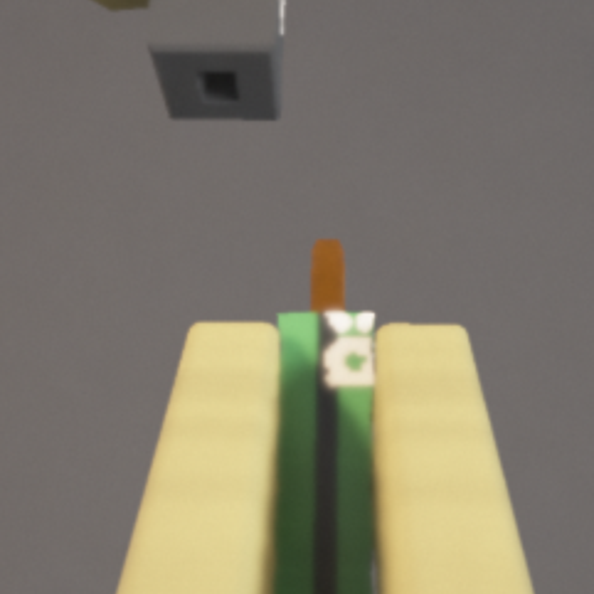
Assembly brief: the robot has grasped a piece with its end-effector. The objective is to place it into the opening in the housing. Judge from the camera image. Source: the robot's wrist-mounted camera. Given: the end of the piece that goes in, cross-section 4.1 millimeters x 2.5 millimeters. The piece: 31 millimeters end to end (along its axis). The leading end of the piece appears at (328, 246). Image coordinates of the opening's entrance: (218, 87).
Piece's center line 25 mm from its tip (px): (325, 561)
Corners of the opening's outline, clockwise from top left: (196, 72), (234, 72), (239, 102), (203, 102)
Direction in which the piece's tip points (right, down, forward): [0.02, -0.95, 0.30]
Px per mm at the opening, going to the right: 12.1
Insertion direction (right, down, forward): [0.02, -0.97, 0.25]
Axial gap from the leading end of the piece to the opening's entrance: 13.3 mm
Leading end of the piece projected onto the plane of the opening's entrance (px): (330, 97)
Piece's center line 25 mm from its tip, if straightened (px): (326, 562)
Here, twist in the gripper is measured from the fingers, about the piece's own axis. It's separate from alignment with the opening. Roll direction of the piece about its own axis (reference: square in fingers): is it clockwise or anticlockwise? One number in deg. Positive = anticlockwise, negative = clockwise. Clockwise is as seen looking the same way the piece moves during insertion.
3
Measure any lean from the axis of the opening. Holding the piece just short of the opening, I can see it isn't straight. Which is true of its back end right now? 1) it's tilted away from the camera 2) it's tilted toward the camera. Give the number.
2
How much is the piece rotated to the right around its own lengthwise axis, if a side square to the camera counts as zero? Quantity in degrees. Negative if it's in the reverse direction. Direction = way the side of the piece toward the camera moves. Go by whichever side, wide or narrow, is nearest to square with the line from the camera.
-3
